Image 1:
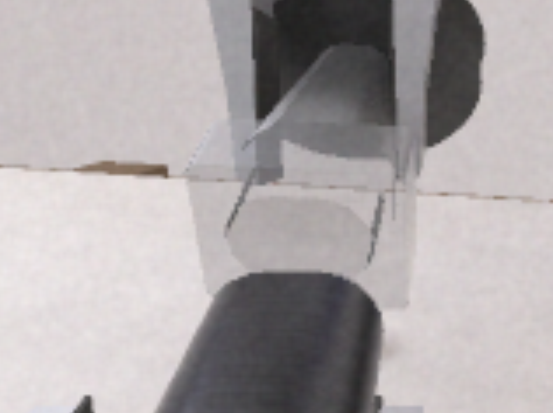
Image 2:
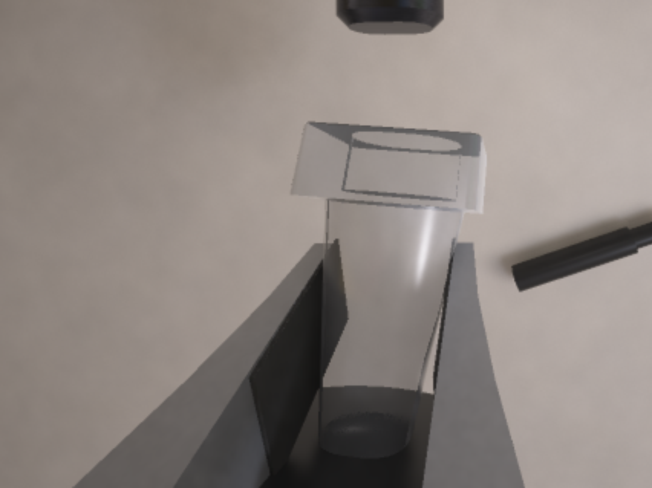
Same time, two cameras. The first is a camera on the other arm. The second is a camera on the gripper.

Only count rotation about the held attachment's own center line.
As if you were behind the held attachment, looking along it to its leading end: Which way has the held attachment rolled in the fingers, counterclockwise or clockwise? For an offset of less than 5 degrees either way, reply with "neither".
neither
